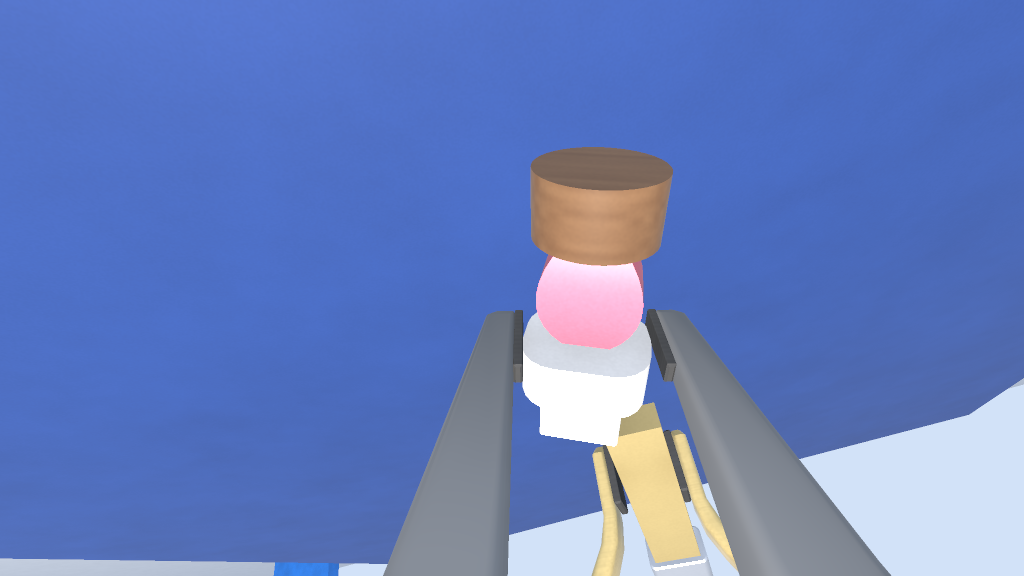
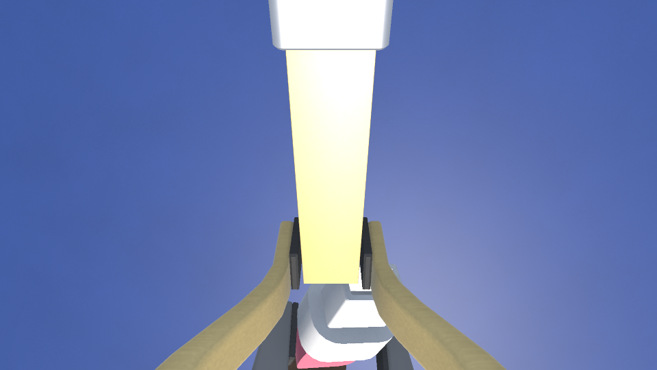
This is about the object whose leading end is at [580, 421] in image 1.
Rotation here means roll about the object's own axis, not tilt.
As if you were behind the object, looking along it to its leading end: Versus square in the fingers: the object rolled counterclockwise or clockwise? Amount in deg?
11.5° clockwise
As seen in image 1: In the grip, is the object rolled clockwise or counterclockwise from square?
Clockwise
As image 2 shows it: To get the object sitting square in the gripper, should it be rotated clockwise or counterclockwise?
Clockwise
